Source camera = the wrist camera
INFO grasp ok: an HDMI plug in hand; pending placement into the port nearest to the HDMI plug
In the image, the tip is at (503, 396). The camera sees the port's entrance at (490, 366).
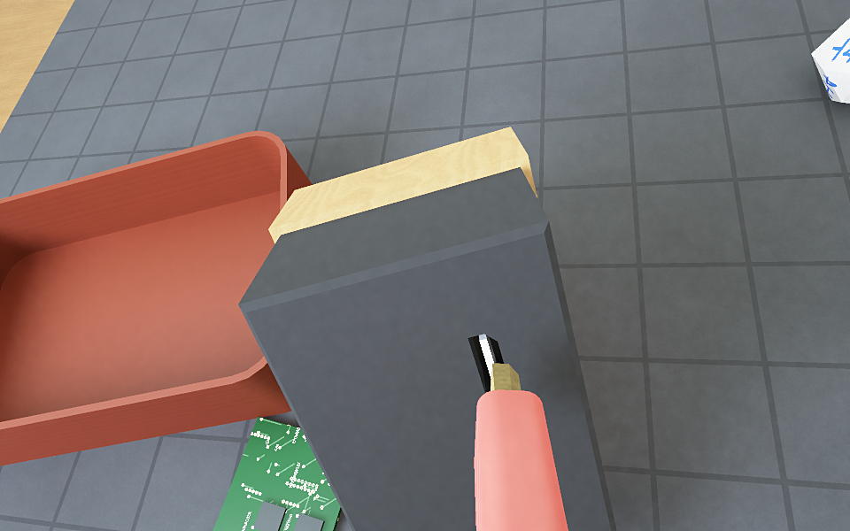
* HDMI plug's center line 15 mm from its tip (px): (510, 461)
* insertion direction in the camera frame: [0.01, -0.43, 0.90]
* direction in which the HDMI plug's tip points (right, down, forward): [0.06, -0.43, 0.90]
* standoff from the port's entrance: 8.9 mm
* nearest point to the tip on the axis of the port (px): (495, 397)
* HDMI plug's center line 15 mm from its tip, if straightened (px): (515, 461)
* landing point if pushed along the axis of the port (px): (497, 366)
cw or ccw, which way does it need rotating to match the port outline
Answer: ccw
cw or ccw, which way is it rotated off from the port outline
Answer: cw
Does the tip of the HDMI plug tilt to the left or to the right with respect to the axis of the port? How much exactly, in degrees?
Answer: 3° right
